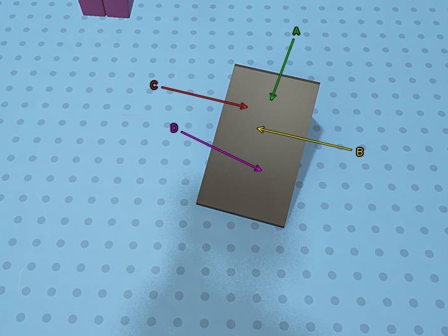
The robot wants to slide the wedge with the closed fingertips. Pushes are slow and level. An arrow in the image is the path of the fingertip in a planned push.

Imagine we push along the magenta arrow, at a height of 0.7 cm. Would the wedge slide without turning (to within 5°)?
No

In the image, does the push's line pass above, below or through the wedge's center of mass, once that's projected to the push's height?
Below it

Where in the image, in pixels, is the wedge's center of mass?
(262, 132)

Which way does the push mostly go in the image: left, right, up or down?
right
